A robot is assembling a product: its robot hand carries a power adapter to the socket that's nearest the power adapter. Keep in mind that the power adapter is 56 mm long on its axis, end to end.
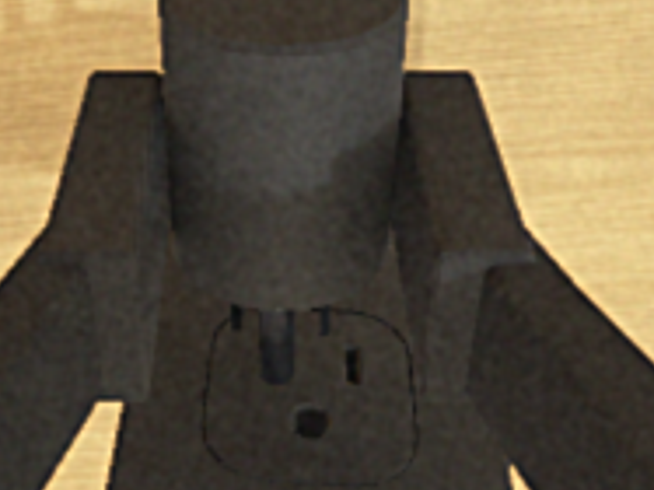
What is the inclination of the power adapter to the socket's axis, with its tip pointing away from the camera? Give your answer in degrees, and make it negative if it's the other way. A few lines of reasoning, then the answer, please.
If it were straight, the power adapter would be seen about 43° from end-on
It's seen about 45° from end-on
Its rear end leans 45 - 43 = 2° away from the camera, so its tip points towards the camera
=> -2
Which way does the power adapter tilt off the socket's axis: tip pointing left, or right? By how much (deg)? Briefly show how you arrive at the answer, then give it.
Tip at (279, 345)
50 mm back along its center line: (282, 33)
If it were straight, that would be at (302, 43)
The difference has a component of 20.5 px left
At about 8.69 px/mm, that's 20.5 / 8.69 = 2.4 mm
Its rear end leans asin(2.4 / 50) = 3° that way, so its tip points right
=> Right, 3 degrees
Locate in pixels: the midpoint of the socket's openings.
(310, 388)
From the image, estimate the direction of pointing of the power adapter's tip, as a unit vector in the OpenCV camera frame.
[0.00, 0.83, 0.56]
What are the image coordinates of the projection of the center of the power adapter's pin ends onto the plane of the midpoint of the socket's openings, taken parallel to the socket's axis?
(277, 375)
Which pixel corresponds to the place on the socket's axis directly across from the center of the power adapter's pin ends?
(313, 358)
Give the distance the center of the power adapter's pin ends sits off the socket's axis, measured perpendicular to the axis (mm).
5.3 mm
